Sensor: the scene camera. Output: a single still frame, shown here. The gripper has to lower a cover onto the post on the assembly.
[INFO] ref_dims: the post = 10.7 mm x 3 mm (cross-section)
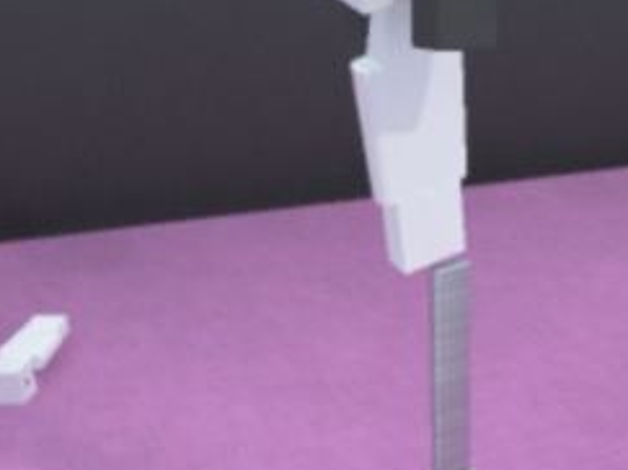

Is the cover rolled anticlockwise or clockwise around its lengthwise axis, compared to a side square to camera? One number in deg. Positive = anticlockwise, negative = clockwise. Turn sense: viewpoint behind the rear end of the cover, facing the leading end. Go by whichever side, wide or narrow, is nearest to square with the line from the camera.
+27.4

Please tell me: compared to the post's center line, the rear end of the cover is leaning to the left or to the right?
Left

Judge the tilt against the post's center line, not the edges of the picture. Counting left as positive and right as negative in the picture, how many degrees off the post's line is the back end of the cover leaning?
4.1°

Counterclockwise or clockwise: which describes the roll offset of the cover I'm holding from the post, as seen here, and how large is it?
Clockwise, 7.3°.

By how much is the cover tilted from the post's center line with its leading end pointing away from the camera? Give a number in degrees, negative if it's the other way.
+14.7

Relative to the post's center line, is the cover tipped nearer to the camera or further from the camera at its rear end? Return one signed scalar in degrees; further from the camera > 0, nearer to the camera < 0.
-14.7

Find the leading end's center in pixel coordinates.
[427, 255]

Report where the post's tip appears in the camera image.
[450, 264]

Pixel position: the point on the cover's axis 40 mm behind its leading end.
[408, 69]

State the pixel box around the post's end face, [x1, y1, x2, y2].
[431, 259, 468, 269]

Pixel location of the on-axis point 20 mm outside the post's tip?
[449, 167]

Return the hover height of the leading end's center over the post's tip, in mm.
2.1 mm

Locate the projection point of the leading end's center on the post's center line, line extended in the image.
[450, 254]

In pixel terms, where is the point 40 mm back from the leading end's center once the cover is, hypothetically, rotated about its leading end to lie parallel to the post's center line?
[423, 50]

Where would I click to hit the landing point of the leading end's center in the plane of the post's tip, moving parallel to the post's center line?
[427, 264]
